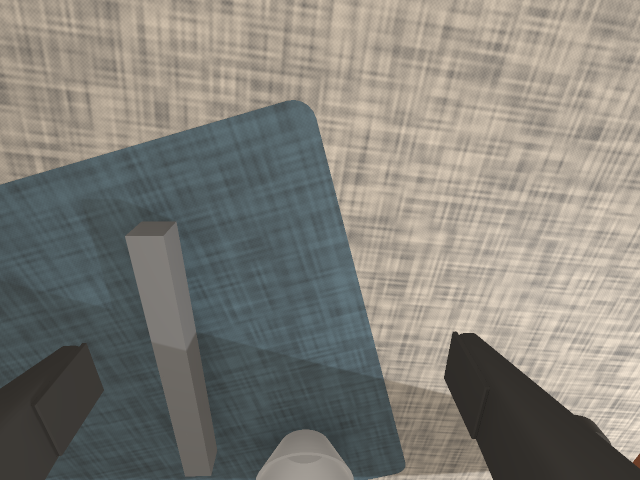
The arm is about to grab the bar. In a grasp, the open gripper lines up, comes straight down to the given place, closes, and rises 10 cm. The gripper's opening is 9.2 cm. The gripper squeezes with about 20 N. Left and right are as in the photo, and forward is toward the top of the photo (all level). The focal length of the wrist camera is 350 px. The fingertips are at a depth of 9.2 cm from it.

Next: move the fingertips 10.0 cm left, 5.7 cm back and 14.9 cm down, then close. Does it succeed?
Yes

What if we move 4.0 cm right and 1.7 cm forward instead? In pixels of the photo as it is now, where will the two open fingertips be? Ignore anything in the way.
[245, 309] and [615, 299]

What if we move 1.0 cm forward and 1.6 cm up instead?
[41, 388] and [482, 372]

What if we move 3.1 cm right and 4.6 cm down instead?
[243, 274] and [481, 267]

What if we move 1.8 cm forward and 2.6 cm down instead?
[127, 257] and [425, 249]

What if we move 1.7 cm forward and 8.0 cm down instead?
[183, 203] and [388, 198]

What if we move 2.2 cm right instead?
[182, 364] and [528, 352]

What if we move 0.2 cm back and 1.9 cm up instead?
[50, 441] and [477, 424]
